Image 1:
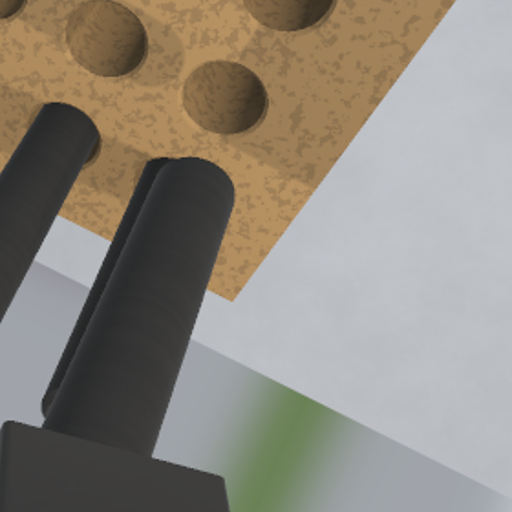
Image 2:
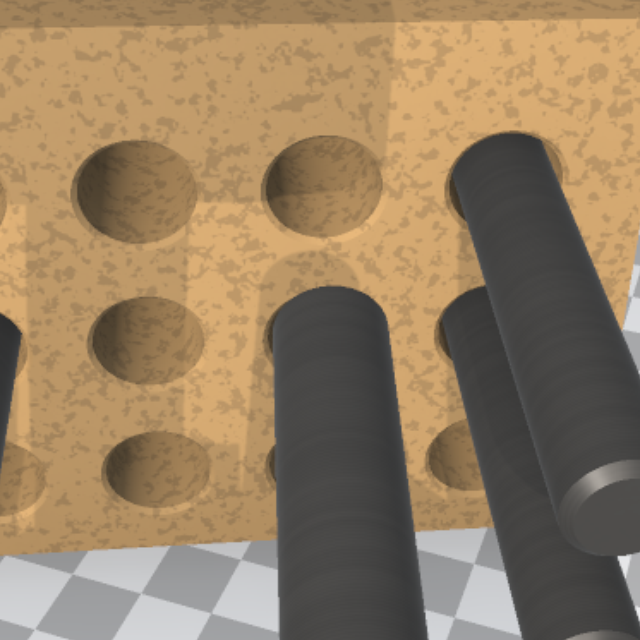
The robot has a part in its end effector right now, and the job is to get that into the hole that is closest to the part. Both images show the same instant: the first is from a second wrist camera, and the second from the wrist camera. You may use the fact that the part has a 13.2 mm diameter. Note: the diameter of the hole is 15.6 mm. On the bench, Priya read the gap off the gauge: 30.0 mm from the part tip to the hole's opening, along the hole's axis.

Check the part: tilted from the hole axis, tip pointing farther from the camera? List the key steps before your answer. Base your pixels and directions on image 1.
If it were straight, the part would be seen about 37° from end-on
It's seen about 35° from end-on
Its tail end leans 37 - 35 = 2° closer to the camera, so its tip points farther from the camera
Answer: Yes
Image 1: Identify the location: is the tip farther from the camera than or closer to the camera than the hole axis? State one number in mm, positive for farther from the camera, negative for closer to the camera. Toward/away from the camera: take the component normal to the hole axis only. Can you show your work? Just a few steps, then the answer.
Image 1: tip at (195, 187), hole at (222, 100)
Image 2: tip at (330, 325), hole at (324, 191)
Let g be the gap along the axis, d the offset away from image 1's camera, and s the offset to the right in image 1
s ≈ 0.8 mm
In image 1 it looks 14.4 mm out along the axis: 0.53 g + 0.85 d = 14.4
In image 2 it looks -1.8 mm across the axis (right is positive): 1.0 d - 0.01 s = -1.8
Solving: g = 30.0 mm, d = -1.8 mm
Answer: -1.8
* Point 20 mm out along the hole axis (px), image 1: (200, 160)
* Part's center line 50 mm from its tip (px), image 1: (109, 408)
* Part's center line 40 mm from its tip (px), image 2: (350, 596)
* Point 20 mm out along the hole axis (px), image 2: (338, 278)
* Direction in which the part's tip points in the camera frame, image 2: [-0.07, -0.60, 0.80]
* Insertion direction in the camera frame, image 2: [-0.11, -0.58, 0.81]
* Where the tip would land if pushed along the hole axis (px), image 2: (310, 188)
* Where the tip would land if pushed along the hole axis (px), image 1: (229, 94)
